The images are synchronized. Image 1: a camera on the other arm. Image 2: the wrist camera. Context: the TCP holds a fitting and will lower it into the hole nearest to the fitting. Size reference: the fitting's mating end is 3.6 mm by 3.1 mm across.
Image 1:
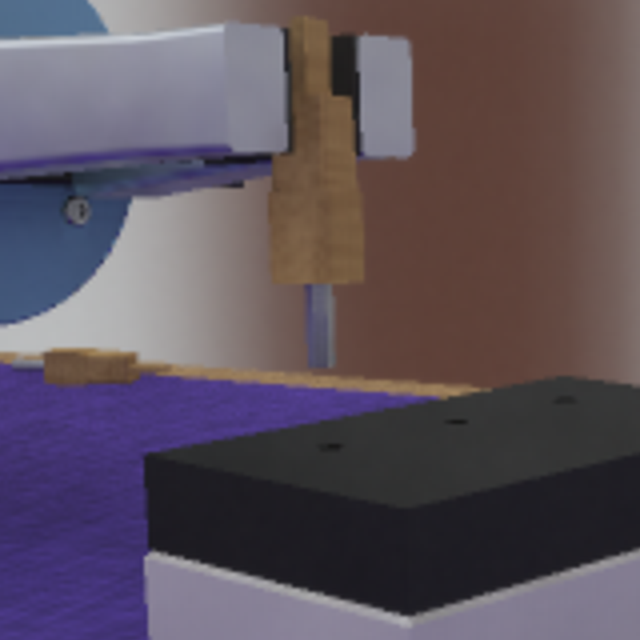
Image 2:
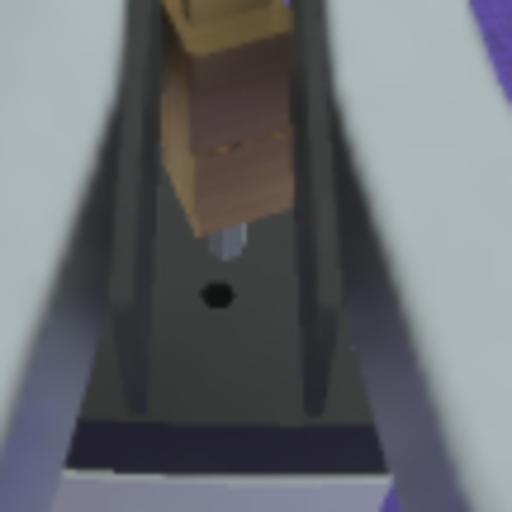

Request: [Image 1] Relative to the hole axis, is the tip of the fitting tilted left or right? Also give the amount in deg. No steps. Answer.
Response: Left, 0.2°
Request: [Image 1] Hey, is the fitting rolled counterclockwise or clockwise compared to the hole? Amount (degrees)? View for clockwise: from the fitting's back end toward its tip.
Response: Unclear from this view: probably between 1.0° counterclockwise and 38.0° counterclockwise. I'd look again from closer, or from another side.
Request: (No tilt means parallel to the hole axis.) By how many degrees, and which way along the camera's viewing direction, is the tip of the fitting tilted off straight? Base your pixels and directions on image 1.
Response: 5.8° toward the camera
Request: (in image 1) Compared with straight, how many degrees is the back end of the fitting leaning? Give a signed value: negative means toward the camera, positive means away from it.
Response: +5.8°
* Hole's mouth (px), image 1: [331, 447]
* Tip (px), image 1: [321, 366]
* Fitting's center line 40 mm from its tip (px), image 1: [310, 54]
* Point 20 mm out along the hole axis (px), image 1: [326, 296]
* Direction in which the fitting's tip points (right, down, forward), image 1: [0.02, 0.99, 0.16]
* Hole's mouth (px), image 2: [217, 294]
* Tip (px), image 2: [226, 246]
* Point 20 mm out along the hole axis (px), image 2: [231, 178]
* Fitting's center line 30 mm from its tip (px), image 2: [227, 47]
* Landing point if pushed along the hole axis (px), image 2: [219, 304]
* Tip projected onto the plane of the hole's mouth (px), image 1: [324, 446]
